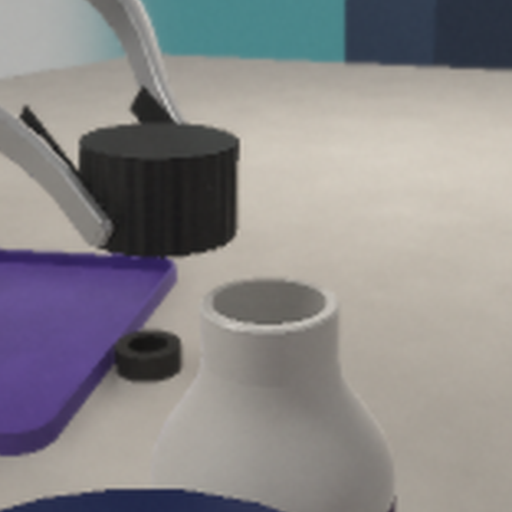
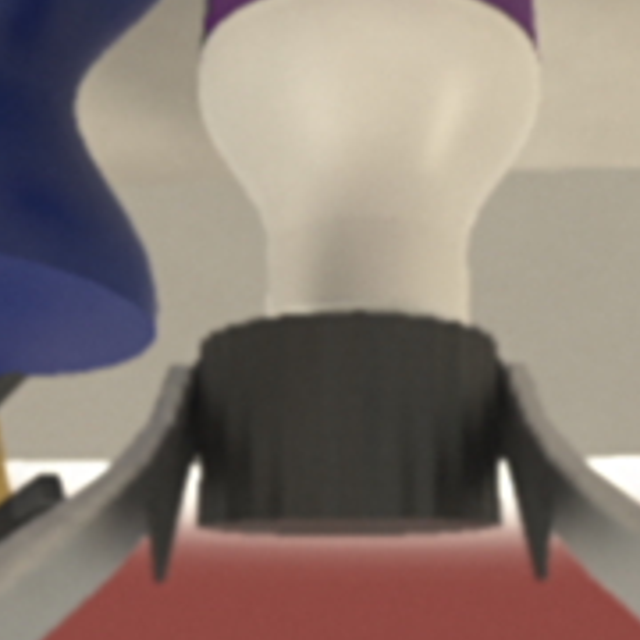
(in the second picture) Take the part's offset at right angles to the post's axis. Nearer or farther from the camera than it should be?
nearer
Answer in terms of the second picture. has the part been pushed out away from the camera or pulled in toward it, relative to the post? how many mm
pulled in toward the camera, 32 mm
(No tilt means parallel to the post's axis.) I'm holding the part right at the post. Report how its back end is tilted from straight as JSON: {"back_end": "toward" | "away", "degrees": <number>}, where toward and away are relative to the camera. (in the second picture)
{"back_end": "away", "degrees": 2.7}
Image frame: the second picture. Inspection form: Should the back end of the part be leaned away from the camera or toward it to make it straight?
The back end should be leaned 2.7° toward the camera.
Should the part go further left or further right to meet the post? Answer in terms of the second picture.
right
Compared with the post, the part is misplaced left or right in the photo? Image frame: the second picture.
Left
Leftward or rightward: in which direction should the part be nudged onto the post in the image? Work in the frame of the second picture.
Rightward
